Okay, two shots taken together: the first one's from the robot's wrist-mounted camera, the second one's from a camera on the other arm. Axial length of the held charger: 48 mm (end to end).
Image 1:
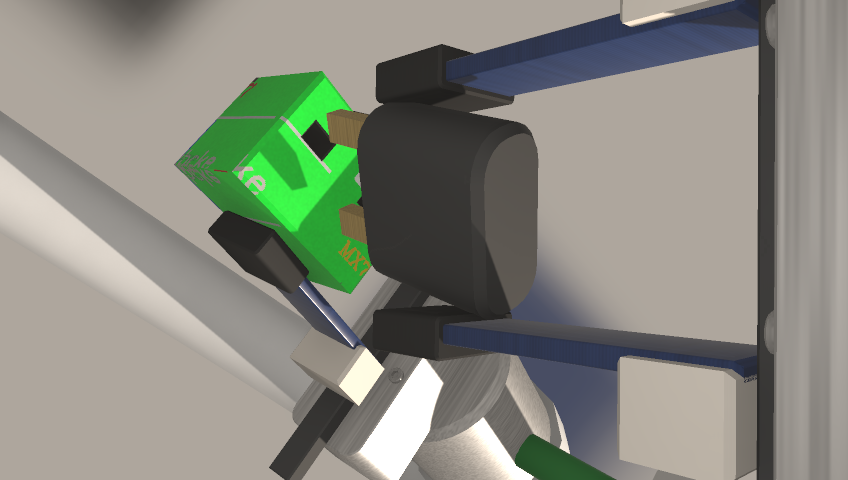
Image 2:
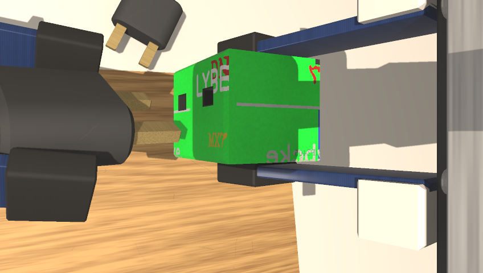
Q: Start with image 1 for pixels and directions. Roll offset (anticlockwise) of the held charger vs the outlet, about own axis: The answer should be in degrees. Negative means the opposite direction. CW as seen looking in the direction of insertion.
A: -29

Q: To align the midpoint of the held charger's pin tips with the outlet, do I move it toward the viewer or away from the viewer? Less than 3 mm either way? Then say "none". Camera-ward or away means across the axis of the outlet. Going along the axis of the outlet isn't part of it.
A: away

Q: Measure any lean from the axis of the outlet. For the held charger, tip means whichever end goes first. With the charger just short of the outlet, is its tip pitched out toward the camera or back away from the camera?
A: Out toward the camera

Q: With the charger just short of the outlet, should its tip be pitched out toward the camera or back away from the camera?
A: Back away from the camera

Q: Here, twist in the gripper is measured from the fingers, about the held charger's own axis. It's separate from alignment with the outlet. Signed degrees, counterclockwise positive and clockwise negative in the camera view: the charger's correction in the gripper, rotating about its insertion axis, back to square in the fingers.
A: -23°

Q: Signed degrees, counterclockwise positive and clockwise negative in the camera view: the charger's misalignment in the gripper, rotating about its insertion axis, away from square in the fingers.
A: 23°

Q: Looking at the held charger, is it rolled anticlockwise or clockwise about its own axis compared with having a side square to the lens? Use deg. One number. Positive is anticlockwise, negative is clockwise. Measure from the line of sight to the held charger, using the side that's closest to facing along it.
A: 31

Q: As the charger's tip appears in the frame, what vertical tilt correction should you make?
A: Tip tilted down

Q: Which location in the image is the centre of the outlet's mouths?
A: [346, 173]

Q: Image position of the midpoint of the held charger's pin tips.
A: [339, 173]

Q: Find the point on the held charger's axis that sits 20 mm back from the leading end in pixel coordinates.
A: [403, 193]

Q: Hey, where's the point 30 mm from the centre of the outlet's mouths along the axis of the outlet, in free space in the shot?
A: [430, 182]

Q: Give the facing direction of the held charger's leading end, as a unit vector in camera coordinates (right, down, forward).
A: [-0.72, -0.27, 0.64]

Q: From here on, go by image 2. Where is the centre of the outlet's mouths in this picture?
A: [194, 99]

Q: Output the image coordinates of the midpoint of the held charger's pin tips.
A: [161, 115]

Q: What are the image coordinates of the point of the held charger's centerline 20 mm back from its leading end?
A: [100, 115]

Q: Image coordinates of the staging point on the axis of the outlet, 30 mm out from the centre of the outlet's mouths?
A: [96, 95]

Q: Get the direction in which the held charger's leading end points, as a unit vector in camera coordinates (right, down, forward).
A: [0.78, -0.03, 0.63]

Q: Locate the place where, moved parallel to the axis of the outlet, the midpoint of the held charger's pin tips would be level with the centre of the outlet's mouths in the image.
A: [187, 116]

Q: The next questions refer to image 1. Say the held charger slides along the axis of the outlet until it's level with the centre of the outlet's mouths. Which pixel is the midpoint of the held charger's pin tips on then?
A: [317, 171]

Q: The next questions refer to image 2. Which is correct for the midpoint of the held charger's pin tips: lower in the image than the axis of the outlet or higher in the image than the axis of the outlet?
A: lower

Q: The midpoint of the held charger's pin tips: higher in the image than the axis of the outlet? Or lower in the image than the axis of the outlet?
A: lower
